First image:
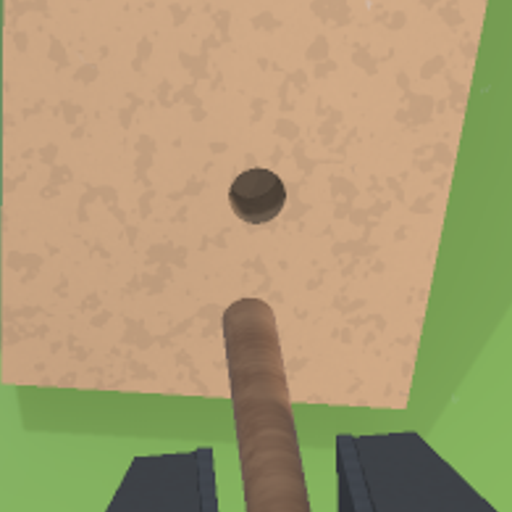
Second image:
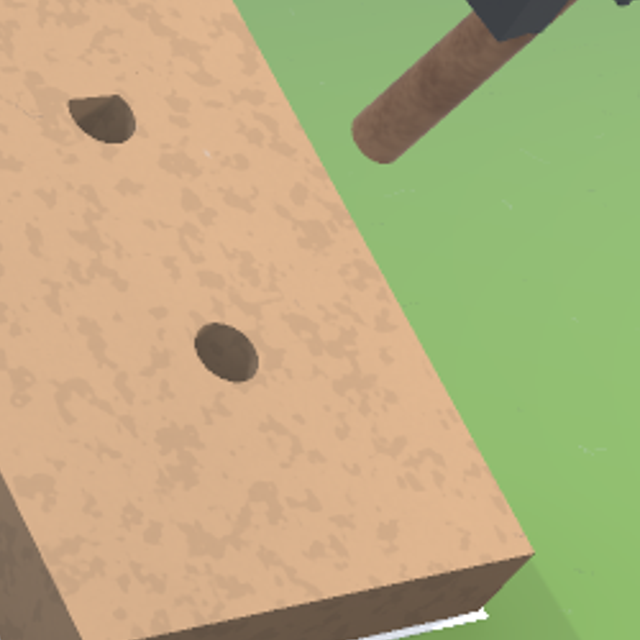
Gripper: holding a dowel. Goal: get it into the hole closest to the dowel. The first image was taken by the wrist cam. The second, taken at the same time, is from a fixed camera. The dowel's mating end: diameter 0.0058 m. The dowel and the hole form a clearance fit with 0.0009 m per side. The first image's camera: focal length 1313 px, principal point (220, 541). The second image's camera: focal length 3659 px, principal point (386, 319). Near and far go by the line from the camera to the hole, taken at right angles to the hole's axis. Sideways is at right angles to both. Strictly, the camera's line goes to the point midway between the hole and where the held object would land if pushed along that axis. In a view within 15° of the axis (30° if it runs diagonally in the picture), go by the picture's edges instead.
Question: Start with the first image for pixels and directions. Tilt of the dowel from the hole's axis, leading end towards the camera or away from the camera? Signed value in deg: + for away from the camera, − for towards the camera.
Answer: -8
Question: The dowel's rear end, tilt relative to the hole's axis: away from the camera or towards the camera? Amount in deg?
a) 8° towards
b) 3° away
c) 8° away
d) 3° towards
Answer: c
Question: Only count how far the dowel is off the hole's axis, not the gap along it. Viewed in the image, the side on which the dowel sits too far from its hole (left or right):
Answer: Left
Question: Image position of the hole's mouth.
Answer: (257, 196)
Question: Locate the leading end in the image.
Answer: (248, 320)
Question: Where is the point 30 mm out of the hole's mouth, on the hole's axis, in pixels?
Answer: (277, 286)
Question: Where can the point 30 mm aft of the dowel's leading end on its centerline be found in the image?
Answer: (276, 498)
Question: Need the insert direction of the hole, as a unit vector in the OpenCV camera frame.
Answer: [-0.06, -0.56, 0.83]
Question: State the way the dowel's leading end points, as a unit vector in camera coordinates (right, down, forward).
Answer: [-0.07, -0.66, 0.75]
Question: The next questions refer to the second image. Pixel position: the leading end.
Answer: (376, 138)
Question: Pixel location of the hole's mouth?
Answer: (226, 352)
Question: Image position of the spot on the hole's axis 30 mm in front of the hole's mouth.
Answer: (361, 184)
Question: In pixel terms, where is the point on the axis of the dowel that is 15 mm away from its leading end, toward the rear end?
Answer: (463, 60)
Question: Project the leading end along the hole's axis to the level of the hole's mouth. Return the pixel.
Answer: (198, 360)
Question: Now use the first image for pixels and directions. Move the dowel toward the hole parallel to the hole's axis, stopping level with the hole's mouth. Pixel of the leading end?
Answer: (227, 197)
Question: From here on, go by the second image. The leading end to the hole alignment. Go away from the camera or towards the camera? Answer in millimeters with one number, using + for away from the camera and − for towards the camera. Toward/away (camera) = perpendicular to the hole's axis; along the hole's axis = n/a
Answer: 4
